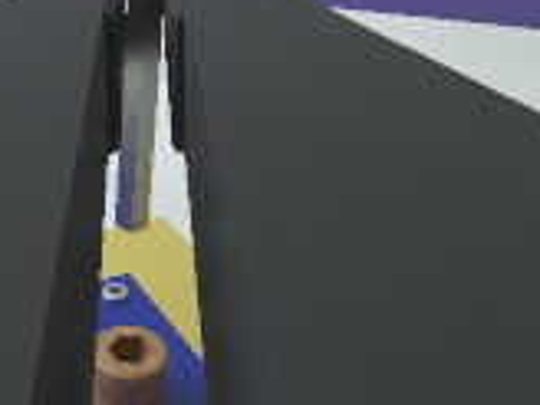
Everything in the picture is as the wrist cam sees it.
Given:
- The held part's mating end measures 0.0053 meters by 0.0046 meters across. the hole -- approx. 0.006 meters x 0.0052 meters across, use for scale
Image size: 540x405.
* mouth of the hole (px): (130, 349)
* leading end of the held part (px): (131, 221)
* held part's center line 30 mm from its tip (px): (143, 36)
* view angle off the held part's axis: 45°
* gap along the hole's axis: 14.0 mm
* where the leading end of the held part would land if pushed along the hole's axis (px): (126, 312)
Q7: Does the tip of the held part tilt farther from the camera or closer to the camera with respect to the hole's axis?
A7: farther
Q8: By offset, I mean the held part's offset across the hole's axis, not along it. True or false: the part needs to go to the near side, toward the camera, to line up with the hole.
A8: True
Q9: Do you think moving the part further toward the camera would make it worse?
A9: No
